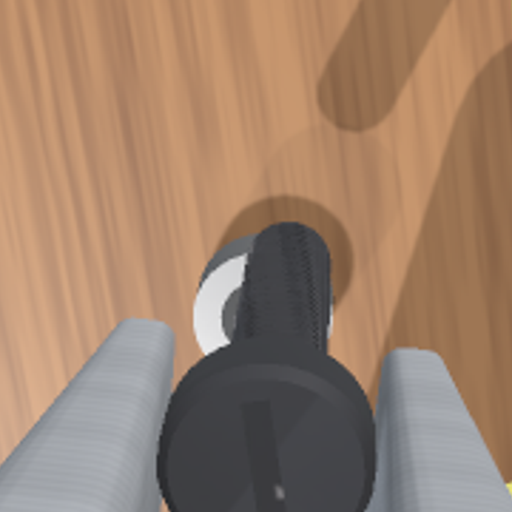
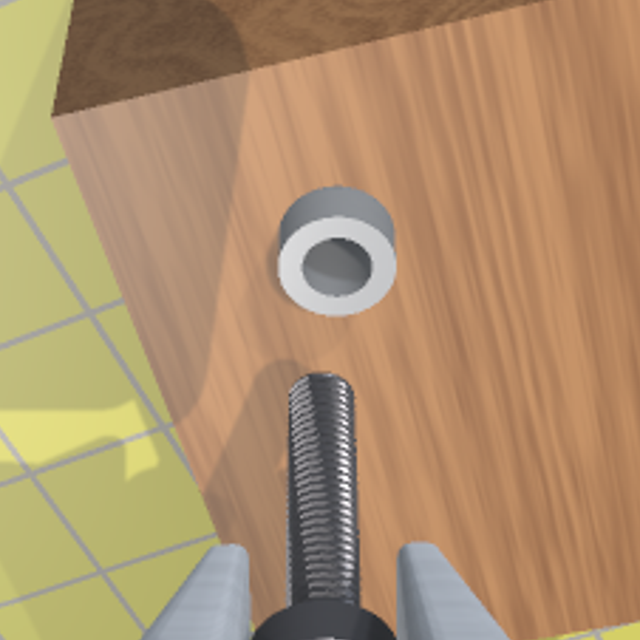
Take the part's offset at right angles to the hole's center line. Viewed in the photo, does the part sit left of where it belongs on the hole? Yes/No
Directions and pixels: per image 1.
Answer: No

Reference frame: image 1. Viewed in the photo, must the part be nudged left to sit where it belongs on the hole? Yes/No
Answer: Yes

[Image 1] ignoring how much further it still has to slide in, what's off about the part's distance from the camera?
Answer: it's too close
